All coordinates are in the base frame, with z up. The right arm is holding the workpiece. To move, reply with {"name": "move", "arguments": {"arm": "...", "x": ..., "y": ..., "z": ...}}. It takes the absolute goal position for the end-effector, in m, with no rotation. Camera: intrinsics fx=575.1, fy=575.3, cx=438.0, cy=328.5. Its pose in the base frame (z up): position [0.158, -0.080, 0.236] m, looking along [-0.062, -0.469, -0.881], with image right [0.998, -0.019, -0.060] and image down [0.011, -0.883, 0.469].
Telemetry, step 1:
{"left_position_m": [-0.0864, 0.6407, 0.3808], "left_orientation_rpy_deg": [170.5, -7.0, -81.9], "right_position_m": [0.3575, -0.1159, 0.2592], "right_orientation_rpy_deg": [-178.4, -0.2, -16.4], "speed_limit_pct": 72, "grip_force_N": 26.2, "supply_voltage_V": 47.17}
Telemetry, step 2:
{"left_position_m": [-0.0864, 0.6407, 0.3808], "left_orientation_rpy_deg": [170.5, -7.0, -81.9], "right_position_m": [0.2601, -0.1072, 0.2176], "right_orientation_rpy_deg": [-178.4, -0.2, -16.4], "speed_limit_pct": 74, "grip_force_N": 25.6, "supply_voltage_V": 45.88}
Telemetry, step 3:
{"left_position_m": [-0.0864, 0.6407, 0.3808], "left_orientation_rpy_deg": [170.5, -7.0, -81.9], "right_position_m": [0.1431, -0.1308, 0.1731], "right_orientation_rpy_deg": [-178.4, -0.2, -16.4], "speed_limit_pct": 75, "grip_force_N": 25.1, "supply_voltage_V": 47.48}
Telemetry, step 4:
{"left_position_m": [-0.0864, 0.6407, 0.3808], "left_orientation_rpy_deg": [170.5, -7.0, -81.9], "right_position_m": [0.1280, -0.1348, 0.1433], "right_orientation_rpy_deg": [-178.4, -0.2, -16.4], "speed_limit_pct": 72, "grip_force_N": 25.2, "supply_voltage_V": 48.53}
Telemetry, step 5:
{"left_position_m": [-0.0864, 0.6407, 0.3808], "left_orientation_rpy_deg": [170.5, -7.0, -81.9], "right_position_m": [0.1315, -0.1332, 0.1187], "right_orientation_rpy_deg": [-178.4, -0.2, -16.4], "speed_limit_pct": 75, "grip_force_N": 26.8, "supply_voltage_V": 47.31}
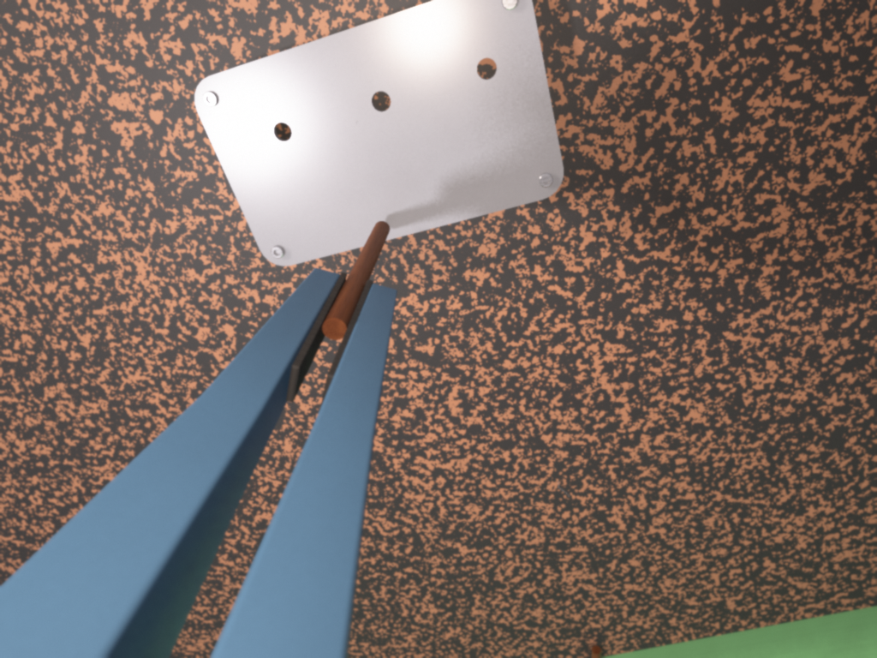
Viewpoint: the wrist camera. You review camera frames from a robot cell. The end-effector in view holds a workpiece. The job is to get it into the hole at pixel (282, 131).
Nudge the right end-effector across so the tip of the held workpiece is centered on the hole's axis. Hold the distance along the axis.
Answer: {"name": "move", "arguments": {"arm": "right", "x": 0.1038, "y": -0.1064, "z": 0.1187}}

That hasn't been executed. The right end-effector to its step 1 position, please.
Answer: {"name": "move", "arguments": {"arm": "right", "x": 0.3575, "y": -0.1159, "z": 0.2592}}
